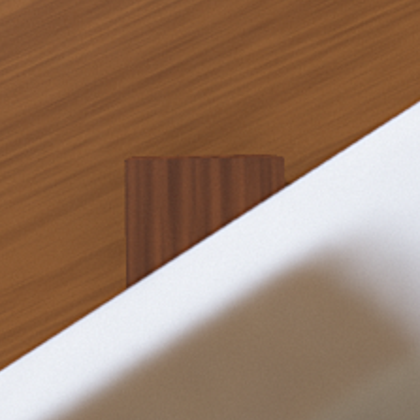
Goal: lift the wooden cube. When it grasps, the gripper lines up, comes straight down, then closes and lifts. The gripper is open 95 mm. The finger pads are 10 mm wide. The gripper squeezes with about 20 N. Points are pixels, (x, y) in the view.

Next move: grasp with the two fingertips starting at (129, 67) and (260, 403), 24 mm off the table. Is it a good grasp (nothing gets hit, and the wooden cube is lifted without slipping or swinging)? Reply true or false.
true
